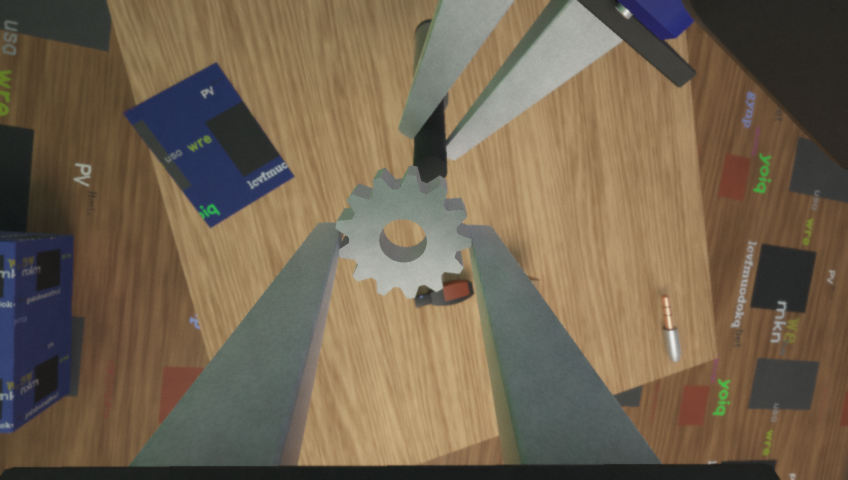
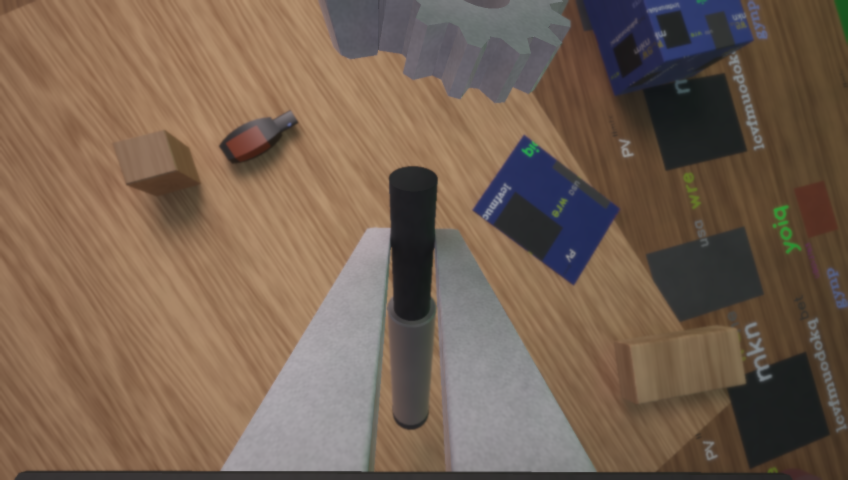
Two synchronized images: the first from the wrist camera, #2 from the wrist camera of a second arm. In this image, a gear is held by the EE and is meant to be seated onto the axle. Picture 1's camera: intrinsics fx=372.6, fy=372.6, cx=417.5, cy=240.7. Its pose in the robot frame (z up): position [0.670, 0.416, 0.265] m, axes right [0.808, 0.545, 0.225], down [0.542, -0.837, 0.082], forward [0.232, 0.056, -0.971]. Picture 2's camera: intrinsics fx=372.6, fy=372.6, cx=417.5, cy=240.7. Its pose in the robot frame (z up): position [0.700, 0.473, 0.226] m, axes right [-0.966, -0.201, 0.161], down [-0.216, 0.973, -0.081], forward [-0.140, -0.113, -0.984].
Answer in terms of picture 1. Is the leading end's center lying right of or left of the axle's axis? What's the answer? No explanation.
left

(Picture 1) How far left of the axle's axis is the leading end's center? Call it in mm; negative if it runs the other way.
7.6

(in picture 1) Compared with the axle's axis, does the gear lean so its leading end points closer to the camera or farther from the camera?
farther

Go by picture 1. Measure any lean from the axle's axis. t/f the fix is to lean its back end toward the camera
false

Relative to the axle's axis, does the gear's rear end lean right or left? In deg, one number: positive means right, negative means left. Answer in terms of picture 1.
-1

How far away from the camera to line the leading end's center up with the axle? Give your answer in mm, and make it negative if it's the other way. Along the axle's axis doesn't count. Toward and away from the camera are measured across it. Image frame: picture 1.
4.4
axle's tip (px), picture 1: [430, 171]
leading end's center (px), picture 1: [405, 227]
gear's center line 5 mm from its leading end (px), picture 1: [404, 234]
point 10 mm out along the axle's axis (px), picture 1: [430, 189]
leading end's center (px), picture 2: [458, 38]
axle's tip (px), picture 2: [413, 178]
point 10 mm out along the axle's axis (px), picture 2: [413, 141]
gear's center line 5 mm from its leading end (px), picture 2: [467, 13]
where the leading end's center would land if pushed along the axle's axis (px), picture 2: [447, 178]
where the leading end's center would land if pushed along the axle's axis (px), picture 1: [409, 160]

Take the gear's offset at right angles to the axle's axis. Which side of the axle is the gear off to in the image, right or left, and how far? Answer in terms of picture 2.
Right, 8.8 mm
